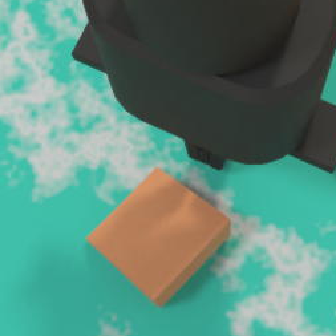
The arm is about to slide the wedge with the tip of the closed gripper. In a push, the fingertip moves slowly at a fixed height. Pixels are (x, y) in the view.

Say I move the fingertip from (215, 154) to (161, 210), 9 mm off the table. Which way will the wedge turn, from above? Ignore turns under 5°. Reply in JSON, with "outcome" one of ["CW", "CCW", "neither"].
{"outcome": "CCW"}
